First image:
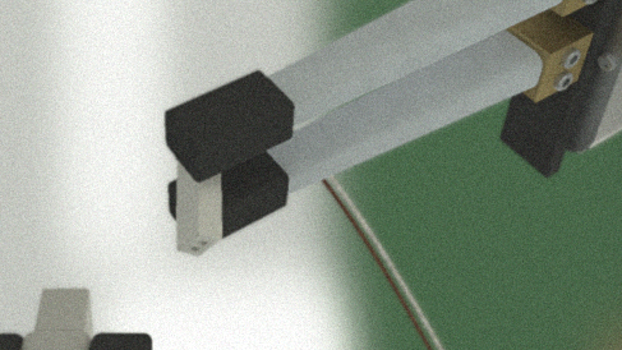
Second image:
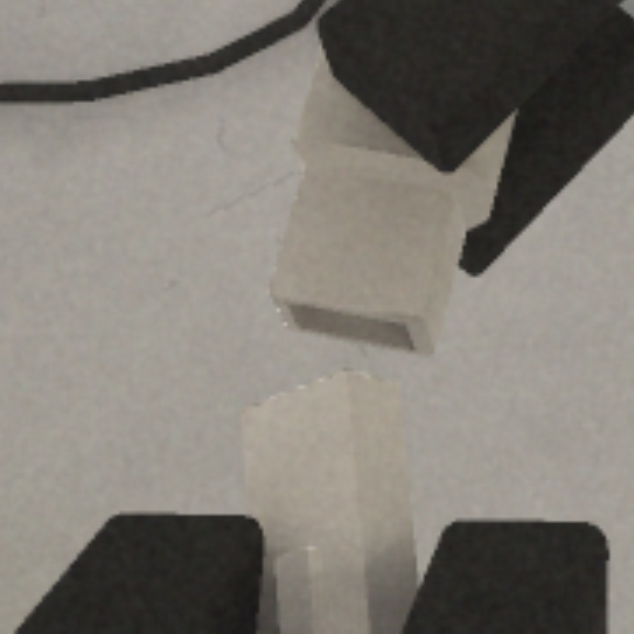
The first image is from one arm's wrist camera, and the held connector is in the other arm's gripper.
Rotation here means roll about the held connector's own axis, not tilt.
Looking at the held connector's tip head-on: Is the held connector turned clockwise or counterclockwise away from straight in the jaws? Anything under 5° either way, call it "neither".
clockwise

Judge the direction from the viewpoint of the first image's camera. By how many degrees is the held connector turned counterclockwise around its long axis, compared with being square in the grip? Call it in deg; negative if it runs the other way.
-31
